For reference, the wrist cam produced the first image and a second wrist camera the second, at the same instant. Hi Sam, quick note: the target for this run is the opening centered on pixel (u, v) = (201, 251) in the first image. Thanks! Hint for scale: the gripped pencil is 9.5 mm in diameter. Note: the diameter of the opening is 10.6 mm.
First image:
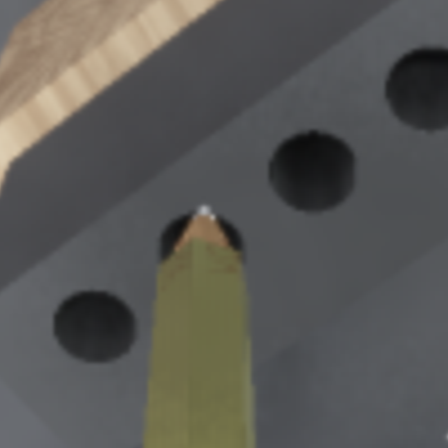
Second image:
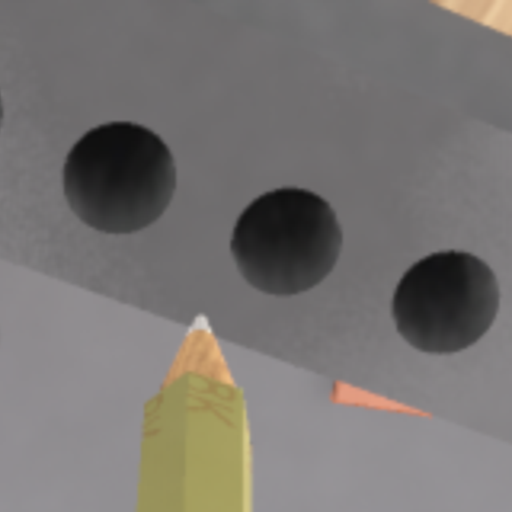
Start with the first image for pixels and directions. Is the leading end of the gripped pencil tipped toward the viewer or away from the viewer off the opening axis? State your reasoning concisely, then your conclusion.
If it were straight, the gripped pencil would be seen about 26° from end-on
It's seen about 20° from end-on
Its tail end leans 26 - 20 = 6° toward the viewer, so its leading end points away from the viewer
Answer: away

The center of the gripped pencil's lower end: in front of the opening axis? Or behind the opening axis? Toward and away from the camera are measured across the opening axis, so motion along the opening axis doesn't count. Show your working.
The first image: leading end at (204, 209), opening at (201, 251)
The second image: leading end at (200, 320), opening at (286, 242)
Let g be the gap along the axis, d the offset away from the first image's camera, and s the offset to the right in the first image
s ≈ -0.1 mm
In the first image it looks -4.8 mm out along the axis: 0.46 g + 0.89 d = -4.8
In the second image it looks -9.8 mm across the axis (right is positive): 1.0 d - 0.03 s = -9.8
Solving: g = 8.5 mm, d = -9.8 mm
Answer: in front
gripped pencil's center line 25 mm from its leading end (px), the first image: (202, 295)
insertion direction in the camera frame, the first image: [0.04, -0.49, 0.87]
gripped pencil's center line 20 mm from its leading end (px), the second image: (197, 416)
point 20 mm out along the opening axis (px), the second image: (317, 323)
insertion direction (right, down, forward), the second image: [-0.08, -0.56, 0.82]
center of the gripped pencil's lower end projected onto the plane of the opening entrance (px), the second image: (191, 285)
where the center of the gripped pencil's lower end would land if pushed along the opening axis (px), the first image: (207, 178)
